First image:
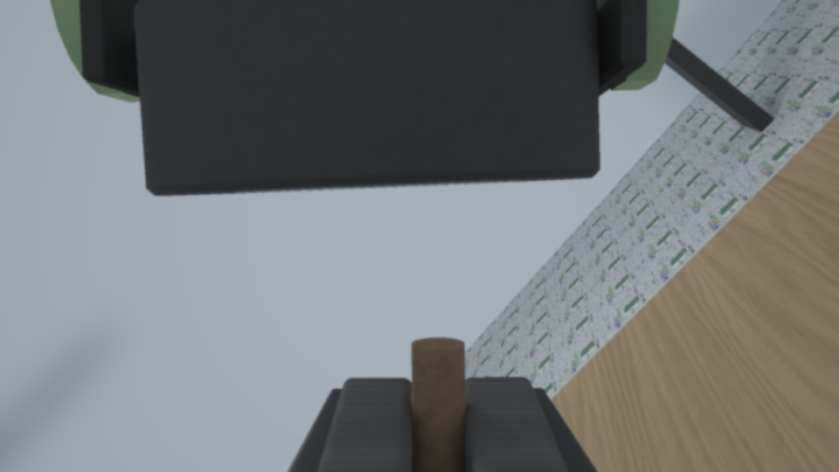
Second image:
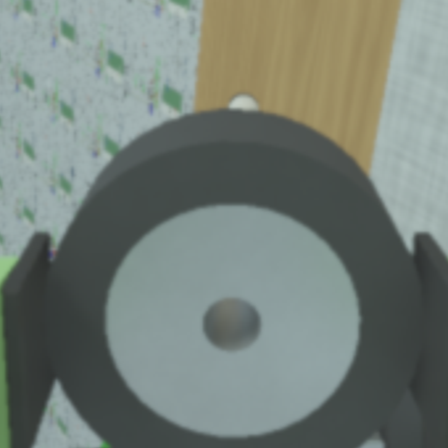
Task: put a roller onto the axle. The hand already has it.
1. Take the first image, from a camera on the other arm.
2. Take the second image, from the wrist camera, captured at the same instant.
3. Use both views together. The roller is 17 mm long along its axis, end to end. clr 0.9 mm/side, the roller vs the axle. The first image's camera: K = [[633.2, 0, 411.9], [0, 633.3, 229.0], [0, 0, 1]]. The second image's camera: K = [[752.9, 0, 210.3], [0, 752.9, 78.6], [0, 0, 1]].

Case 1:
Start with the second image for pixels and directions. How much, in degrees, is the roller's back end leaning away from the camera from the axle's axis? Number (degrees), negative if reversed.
0
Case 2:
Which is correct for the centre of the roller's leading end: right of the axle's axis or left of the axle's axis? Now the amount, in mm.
Left, 6.0 mm
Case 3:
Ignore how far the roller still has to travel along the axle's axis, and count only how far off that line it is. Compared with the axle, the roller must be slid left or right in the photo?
Right
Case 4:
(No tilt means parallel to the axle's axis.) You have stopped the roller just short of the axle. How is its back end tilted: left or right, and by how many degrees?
Left, 2°
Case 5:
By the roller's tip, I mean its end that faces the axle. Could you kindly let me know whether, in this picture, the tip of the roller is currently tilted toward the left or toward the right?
The tip is tilted toward the right.
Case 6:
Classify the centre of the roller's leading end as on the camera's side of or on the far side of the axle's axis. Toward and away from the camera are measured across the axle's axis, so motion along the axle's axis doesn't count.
Camera's side
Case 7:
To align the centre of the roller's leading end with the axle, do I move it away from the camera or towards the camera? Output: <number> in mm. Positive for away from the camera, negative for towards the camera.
6.5
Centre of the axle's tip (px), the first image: [438, 343]
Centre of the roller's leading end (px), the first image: [377, 187]
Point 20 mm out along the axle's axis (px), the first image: [436, 147]
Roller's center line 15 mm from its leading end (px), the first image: [371, 50]
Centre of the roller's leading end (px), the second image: [232, 263]
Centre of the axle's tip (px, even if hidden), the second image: [269, 253]
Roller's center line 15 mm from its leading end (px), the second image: [232, 315]
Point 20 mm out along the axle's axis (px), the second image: [280, 312]
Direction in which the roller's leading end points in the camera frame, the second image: [0.03, -0.20, 0.98]
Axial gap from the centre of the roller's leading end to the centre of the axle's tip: 16.1 mm
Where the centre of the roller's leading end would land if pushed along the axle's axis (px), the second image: [229, 222]
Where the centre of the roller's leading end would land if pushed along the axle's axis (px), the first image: [379, 330]
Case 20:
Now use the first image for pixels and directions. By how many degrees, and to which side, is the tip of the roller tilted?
2° to the right
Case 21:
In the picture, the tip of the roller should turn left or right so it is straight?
left
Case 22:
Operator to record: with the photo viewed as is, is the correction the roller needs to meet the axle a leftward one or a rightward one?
Rightward
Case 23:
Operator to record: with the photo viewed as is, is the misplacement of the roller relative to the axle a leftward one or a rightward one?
Leftward
